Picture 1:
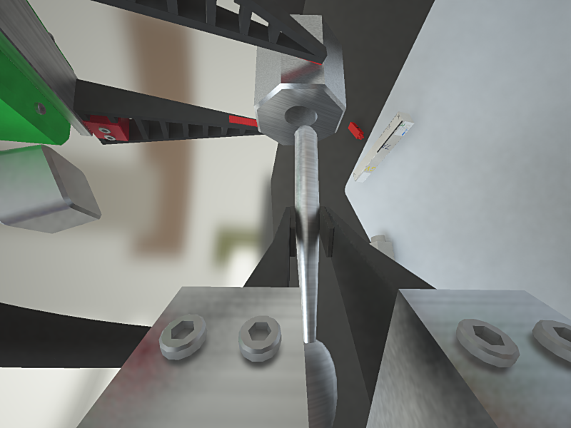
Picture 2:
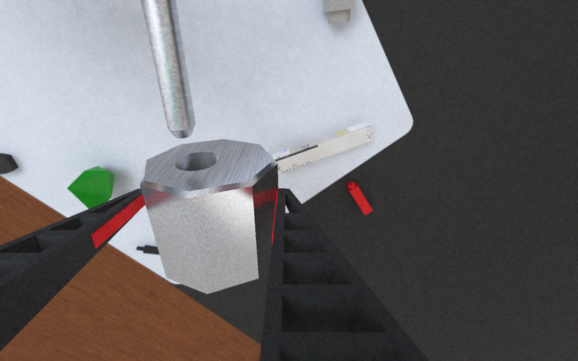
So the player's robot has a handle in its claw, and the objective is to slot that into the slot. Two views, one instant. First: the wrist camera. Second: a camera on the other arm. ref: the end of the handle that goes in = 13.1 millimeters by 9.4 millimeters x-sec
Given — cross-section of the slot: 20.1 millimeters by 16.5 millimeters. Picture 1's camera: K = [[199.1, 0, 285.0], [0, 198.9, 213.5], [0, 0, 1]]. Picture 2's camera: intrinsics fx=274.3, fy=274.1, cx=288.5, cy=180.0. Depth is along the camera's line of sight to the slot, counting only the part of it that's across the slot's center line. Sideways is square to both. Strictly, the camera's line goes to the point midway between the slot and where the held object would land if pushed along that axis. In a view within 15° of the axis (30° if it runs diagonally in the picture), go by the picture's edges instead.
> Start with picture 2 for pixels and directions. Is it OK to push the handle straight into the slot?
No. Move the handle 3.7 mm right. Then guide it straight in.

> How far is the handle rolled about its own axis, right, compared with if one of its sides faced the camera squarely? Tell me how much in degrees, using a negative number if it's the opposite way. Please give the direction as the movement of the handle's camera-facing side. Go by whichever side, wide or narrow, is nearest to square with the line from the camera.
-22

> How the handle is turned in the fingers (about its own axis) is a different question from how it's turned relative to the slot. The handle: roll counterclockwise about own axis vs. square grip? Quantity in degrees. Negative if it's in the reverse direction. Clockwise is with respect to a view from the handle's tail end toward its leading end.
-25
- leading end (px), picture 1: (305, 128)
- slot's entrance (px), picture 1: (300, 117)
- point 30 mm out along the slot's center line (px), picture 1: (301, 162)
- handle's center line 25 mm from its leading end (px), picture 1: (306, 169)
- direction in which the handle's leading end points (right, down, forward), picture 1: [0.01, -0.97, 0.23]
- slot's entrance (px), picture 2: (197, 160)
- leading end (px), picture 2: (183, 135)
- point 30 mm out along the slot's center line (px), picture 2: (185, 86)
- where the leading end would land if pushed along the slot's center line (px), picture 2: (188, 160)
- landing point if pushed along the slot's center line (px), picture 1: (305, 112)
